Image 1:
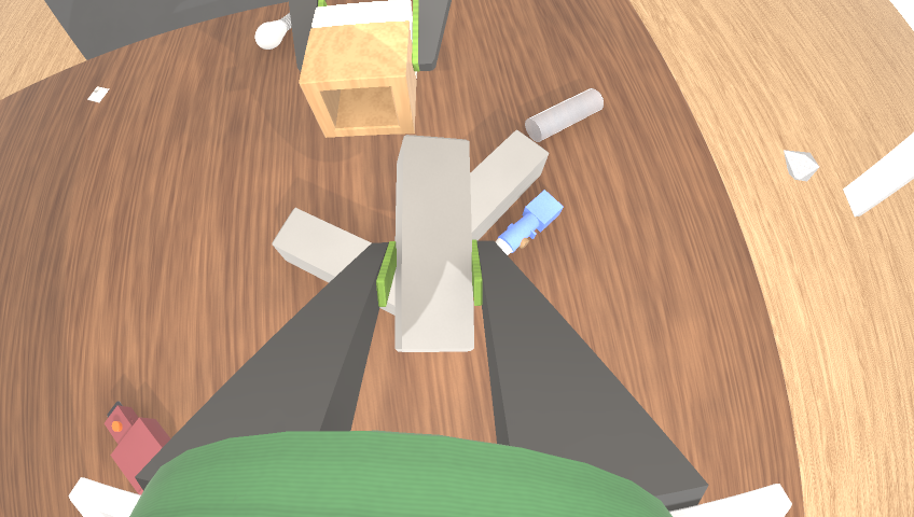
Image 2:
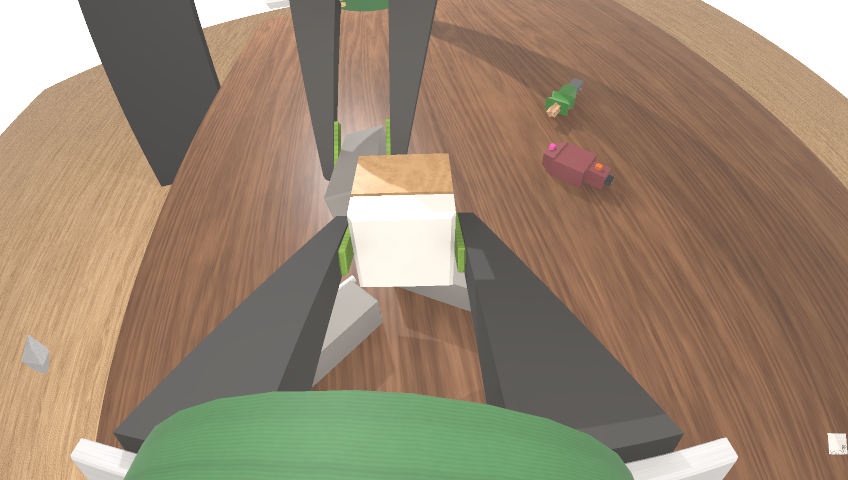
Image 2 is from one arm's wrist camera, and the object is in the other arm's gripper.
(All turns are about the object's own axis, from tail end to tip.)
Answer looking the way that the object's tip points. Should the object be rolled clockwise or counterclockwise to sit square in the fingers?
counterclockwise
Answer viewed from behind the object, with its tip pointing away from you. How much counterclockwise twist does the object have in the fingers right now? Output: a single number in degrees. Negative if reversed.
-13.0
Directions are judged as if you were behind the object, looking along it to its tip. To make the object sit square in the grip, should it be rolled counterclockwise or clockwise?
counterclockwise
